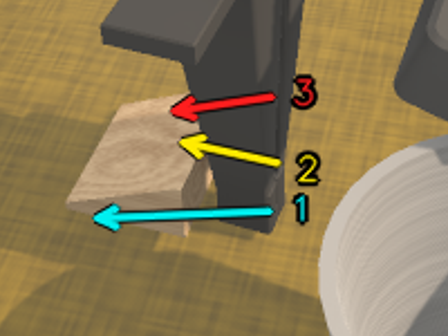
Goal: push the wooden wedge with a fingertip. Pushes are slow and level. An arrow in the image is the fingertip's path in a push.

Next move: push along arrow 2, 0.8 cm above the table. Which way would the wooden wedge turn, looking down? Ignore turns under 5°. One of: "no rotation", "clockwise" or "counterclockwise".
counterclockwise
